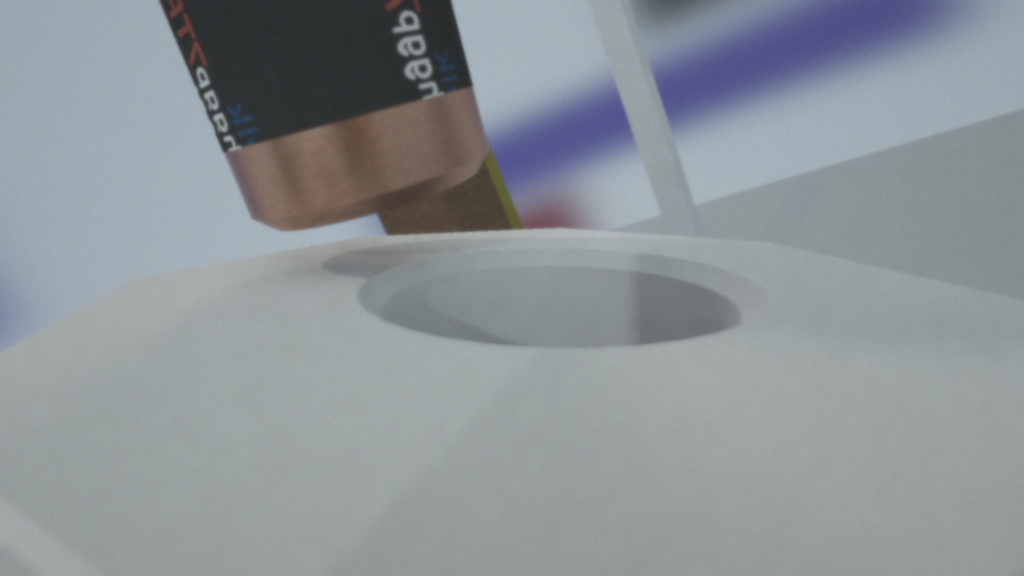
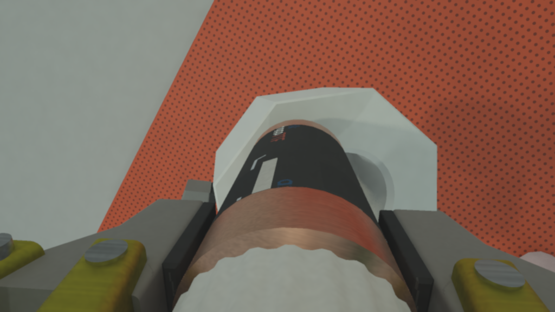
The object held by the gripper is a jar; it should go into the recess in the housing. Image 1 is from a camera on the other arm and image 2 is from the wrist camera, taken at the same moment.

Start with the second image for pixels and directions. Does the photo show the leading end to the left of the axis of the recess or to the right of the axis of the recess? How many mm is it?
left, 19.1 mm
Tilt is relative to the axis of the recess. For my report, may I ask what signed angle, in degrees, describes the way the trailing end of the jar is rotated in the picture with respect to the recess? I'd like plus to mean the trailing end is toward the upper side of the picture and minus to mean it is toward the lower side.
-5°
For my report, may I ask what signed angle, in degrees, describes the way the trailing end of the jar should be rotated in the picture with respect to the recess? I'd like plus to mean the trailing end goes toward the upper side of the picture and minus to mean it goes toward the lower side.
+5°
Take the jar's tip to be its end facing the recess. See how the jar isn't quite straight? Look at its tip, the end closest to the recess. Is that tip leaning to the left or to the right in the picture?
Right
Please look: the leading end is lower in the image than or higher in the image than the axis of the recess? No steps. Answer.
higher
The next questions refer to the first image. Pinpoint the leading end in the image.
(378, 195)
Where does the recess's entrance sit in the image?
(556, 281)
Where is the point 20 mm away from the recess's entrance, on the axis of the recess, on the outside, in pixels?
(558, 73)
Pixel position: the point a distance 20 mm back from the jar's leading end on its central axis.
(320, 22)
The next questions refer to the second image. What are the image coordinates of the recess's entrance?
(343, 202)
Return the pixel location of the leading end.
(297, 164)
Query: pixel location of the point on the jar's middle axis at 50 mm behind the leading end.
(293, 272)
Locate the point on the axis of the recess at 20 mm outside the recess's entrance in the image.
(369, 227)
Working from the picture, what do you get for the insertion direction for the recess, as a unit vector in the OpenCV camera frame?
[-0.17, -0.22, 0.96]
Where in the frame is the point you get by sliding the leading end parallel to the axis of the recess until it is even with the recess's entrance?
(292, 159)
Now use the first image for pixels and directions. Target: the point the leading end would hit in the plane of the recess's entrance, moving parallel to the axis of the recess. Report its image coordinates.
(382, 257)
